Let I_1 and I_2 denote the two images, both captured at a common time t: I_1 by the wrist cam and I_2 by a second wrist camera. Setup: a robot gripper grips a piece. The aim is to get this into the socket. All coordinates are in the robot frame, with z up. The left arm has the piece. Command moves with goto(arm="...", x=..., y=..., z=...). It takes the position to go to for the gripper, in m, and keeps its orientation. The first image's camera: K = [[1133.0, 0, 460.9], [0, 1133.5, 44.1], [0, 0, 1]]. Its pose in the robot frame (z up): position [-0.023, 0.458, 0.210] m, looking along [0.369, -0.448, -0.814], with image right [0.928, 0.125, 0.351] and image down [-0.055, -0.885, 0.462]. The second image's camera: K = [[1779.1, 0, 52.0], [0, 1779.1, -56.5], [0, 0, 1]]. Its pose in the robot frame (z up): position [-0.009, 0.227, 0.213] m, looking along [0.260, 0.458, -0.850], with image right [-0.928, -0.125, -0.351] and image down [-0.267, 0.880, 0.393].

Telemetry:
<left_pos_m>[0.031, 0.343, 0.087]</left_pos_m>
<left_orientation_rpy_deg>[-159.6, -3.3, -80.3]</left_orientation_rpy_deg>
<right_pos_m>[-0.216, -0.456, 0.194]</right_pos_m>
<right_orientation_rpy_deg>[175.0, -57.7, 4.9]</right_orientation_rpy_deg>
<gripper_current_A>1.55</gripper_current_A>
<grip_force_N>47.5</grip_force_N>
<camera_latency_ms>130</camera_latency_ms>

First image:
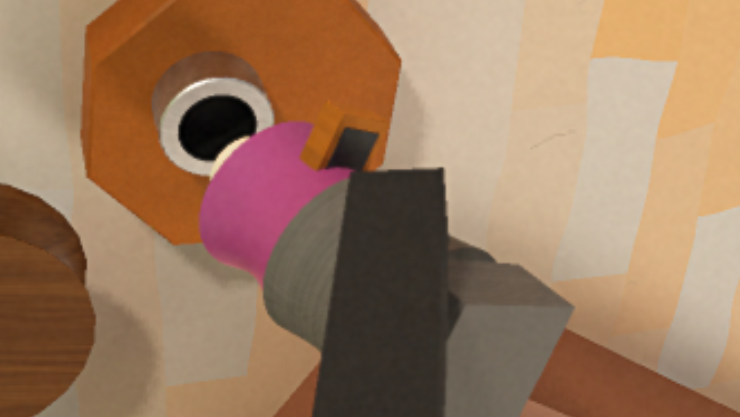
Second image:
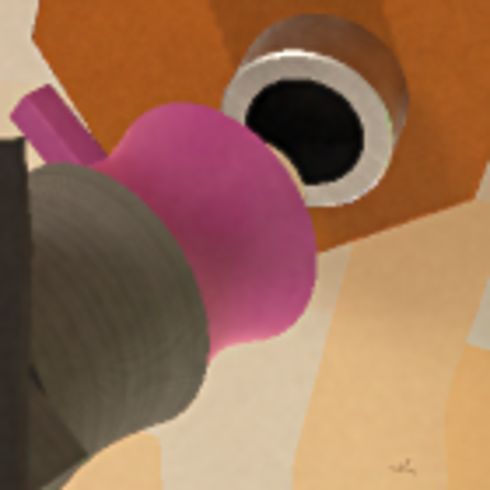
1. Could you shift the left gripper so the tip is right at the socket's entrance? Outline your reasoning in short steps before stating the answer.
Now at [0.031, 0.343, 0.087]
Move by [-0.002, 0.000, -0.014]
x: 0.031 - 0.002 = 0.029
y: 0.343 + 0.000 = 0.343
z: 0.087 - 0.014 = 0.073
So: goto(arm="left", x=0.029, y=0.343, z=0.073)
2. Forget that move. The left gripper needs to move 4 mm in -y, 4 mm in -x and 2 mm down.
goto(arm="left", x=0.027, y=0.339, z=0.085)
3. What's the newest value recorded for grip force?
47.5 N
